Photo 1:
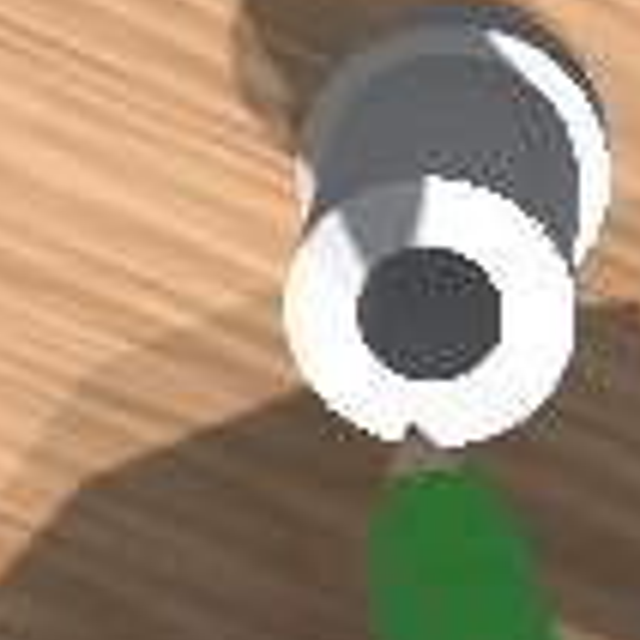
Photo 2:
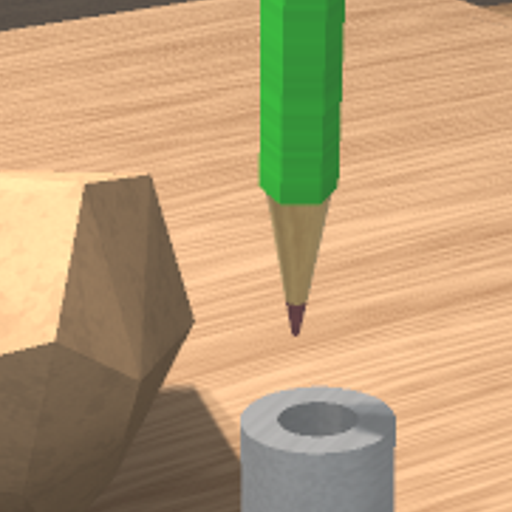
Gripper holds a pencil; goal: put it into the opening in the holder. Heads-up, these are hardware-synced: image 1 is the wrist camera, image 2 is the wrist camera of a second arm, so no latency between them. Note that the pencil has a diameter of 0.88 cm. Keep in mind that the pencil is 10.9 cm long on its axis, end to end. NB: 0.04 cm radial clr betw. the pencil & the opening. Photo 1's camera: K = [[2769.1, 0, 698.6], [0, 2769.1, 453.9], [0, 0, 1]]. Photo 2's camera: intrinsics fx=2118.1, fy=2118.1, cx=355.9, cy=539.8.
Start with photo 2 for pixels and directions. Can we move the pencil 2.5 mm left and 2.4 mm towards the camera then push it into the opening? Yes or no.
No. That move goes the wrong way. Tilt the pencil's back end 11° away from the camera, pivoting on its leading end. Shift the pencil 2.5 mm right and 2.4 mm towards the camera. Then slide it straight in.

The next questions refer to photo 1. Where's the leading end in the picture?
(411, 429)

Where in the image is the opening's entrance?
(430, 315)

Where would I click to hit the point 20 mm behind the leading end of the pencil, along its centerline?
(439, 539)

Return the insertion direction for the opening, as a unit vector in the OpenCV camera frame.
[-0.03, -0.43, 0.90]

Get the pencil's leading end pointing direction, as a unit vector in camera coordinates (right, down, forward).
[-0.17, -0.31, 0.94]

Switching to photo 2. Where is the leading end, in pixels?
(295, 334)

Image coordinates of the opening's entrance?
(318, 419)

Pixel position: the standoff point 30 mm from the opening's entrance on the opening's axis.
(316, 175)

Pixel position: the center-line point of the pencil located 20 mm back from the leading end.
(298, 184)

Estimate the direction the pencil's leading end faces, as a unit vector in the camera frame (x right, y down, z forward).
[-0.04, 0.77, 0.64]

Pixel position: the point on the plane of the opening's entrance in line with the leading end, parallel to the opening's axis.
(296, 410)

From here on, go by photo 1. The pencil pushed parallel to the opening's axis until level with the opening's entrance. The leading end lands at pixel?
(421, 364)

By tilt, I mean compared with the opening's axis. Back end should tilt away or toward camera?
away
